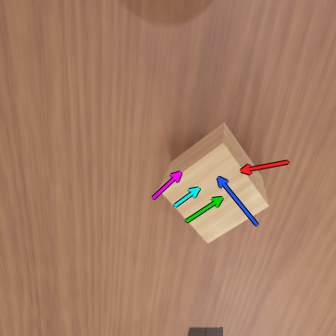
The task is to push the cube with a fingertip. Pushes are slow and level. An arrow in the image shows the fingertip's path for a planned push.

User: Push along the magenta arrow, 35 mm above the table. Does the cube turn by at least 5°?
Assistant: Yes.
